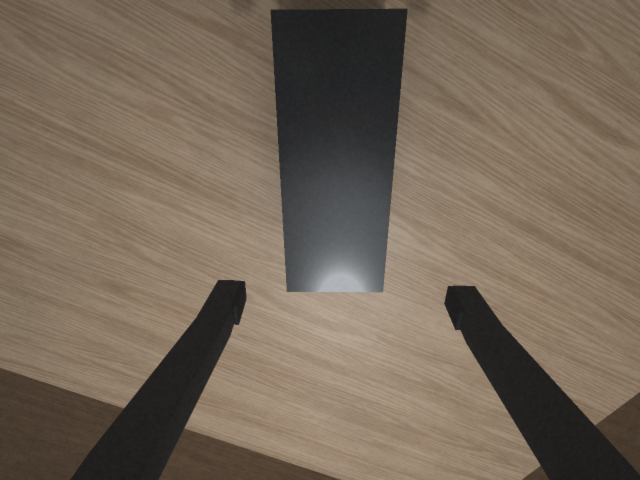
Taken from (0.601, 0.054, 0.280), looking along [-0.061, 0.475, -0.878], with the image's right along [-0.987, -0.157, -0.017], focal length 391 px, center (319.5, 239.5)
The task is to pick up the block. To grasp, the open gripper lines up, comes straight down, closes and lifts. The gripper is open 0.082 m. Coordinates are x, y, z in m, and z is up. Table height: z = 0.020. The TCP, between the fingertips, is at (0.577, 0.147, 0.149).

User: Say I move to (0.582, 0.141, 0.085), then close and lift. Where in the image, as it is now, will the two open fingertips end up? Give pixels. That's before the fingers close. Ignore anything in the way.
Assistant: (260, 209) and (410, 212)

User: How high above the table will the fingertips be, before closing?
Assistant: 0.065 m

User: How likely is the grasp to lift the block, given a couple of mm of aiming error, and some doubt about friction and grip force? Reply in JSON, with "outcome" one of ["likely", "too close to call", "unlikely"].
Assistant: {"outcome": "likely"}

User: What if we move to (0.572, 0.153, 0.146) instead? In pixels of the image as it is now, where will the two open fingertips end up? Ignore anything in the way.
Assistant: (260, 297) and (453, 301)

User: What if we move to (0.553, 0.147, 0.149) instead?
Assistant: (304, 297) and (502, 302)

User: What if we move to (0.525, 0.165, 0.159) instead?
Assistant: (362, 354) and (559, 359)

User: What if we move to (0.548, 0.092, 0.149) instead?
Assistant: (341, 173) and (577, 178)

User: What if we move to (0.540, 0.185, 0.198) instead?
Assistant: (318, 470) and (551, 477)

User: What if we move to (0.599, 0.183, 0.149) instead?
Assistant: (193, 346) and (374, 350)

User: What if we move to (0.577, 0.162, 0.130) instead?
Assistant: (251, 290) and (425, 294)
